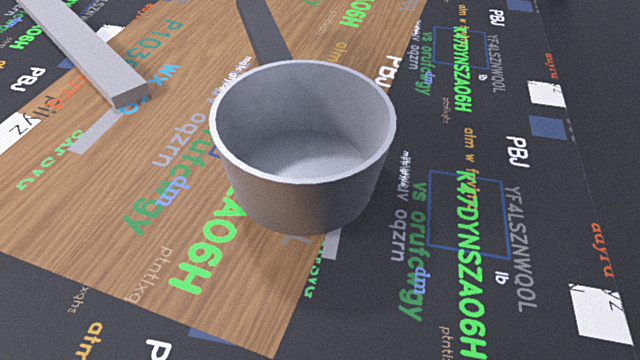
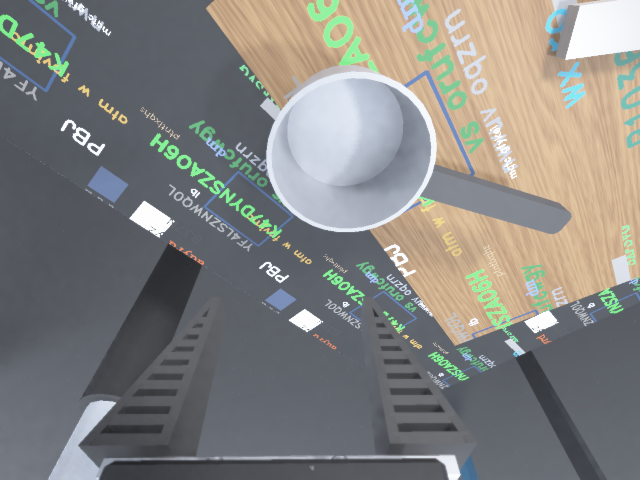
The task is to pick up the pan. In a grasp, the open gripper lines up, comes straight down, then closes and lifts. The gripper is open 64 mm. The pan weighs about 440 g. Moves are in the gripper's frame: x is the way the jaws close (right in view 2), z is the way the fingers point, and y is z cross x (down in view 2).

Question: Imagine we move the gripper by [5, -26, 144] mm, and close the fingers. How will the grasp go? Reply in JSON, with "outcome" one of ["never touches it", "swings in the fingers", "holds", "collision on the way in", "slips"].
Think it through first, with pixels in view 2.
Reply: Open fingertips: [265, 139] and [349, 140]
Their height above the table: 27 mm
Way in: clear.
The fingers overlap it by 34 mm from their tips.
Width at the pads: 8 mm
Once gripped, the pads press on it about 5° from head-on.
Weight: about 440 g
Center of mass: [358, 147], 63 mm horizontally from the middle of where it's gripped
The pads can hold that.
Answer: {"outcome": "holds"}
